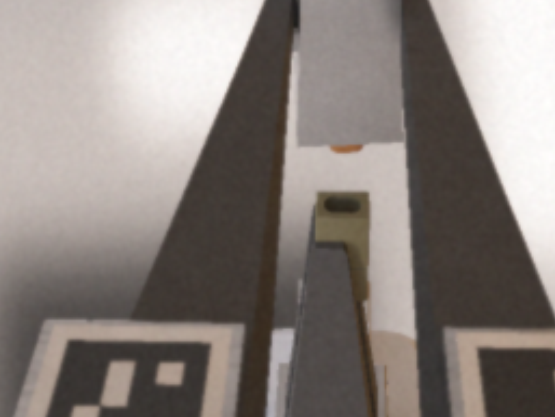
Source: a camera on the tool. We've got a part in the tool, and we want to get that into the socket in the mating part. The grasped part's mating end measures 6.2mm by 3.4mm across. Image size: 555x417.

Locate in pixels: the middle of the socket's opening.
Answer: (342, 204)
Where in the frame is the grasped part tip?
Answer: (346, 145)
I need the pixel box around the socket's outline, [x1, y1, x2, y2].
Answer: [323, 195, 361, 213]
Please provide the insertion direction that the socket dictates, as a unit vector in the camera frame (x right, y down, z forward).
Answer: [0.01, 0.83, 0.56]
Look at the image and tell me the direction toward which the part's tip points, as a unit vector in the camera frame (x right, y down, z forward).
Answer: [0.01, 0.71, 0.71]
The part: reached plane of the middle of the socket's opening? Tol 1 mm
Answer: No
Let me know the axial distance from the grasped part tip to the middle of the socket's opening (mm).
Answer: 15.6 mm
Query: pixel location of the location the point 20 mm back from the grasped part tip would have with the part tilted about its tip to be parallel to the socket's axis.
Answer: (347, 58)
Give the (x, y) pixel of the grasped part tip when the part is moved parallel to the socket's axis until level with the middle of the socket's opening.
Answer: (345, 206)
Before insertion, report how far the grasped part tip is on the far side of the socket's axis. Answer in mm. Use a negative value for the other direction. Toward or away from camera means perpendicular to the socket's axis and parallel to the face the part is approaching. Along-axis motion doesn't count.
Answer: -0.4
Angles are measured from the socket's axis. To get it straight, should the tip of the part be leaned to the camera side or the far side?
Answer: Lean it 11° to the camera side.
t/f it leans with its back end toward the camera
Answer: true
